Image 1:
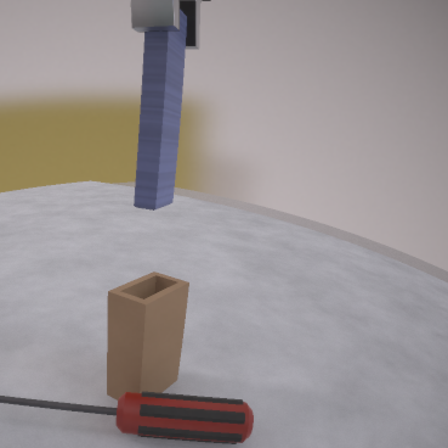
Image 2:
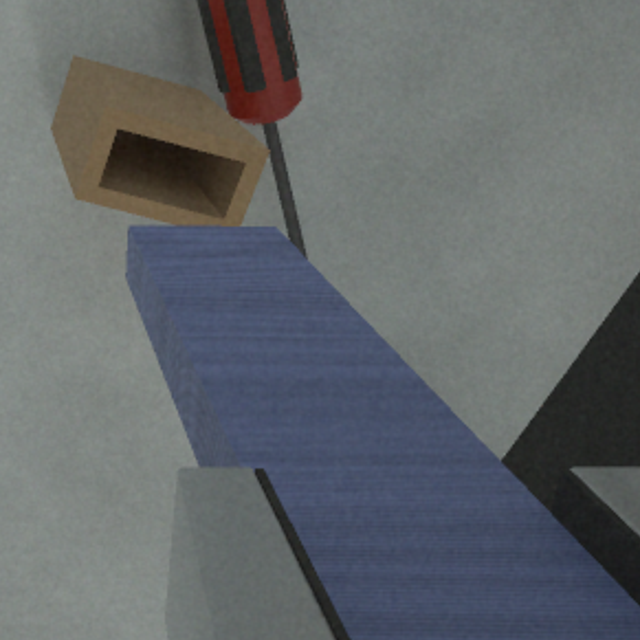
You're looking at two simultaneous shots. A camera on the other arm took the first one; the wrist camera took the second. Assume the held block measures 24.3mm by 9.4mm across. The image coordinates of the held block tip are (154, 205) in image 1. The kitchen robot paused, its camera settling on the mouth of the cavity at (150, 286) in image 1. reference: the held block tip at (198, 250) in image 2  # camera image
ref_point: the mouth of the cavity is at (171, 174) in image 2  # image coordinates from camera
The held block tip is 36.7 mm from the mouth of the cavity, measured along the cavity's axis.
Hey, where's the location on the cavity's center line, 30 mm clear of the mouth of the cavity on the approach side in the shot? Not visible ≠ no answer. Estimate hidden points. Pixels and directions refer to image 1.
(154, 222)
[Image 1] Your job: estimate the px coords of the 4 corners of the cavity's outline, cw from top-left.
(120, 291), (156, 275), (178, 282), (143, 299)
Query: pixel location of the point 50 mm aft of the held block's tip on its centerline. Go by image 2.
(300, 408)
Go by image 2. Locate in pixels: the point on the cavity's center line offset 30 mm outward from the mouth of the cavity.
(209, 228)
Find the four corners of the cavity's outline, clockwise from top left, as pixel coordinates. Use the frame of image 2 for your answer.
(117, 128), (246, 162), (224, 219), (98, 186)
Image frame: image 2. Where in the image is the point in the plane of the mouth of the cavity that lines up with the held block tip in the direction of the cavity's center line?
(154, 181)
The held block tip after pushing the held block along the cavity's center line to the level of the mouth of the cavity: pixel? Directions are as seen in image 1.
(150, 283)
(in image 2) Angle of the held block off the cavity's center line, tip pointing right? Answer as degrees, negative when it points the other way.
1
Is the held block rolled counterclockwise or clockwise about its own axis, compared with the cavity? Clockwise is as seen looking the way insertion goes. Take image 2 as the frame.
counterclockwise
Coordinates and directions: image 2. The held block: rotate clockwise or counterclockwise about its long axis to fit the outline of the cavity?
clockwise
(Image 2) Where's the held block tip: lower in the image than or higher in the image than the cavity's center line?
lower
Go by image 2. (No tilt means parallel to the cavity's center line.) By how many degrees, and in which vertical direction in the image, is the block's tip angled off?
2° down
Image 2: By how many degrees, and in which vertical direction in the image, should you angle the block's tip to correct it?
2° up
